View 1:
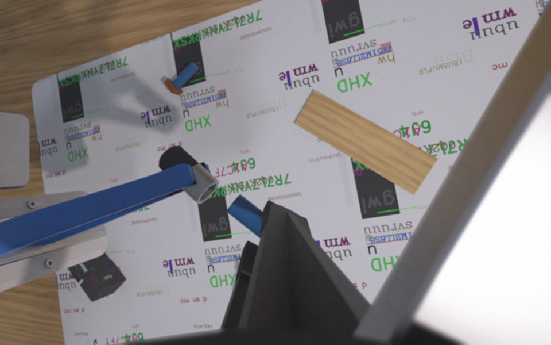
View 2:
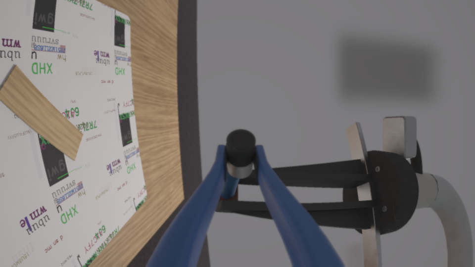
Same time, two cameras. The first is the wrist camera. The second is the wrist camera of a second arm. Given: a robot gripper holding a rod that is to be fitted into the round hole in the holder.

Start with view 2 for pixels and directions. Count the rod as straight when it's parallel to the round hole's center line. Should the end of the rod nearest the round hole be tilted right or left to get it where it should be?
left
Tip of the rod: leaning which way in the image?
Right
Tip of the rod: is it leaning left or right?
Right.
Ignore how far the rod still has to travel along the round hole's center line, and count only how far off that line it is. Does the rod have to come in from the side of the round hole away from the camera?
Yes
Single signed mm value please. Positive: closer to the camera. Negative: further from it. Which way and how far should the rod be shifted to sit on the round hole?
3
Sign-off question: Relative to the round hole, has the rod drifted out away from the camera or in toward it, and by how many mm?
Out away from the camera, 3 mm
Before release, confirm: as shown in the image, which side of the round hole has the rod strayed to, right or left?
Left
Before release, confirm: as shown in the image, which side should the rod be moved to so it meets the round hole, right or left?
Right
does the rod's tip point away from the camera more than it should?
no
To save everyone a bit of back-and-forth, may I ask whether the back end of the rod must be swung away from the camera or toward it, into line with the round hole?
Toward
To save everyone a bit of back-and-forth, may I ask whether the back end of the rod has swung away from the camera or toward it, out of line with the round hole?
Away
